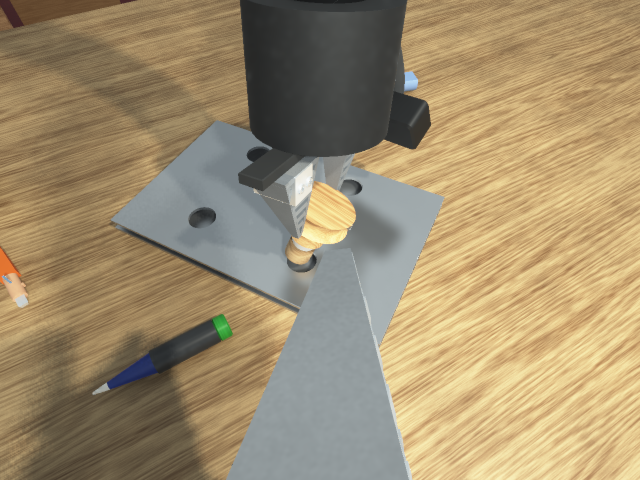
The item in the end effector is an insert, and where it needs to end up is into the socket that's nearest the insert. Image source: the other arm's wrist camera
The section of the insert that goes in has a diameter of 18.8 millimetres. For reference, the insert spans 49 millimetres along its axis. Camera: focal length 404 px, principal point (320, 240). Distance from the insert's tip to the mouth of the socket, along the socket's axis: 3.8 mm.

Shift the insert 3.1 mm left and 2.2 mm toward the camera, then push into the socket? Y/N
No. That move goes the wrong way. Swing the insert's back end 23° left and 7° toward the camera, pivoting on its tip. Move the insert 3.1 mm right and 2.2 mm toward the camera. Then push it straight in.
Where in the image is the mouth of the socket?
(301, 259)
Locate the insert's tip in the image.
(296, 254)
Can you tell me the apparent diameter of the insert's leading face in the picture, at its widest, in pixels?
25 px
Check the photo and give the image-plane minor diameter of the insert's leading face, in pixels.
17 px
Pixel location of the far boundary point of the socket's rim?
(300, 247)
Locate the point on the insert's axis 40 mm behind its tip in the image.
(318, 214)
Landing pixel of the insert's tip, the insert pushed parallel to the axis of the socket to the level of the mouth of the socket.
(297, 257)
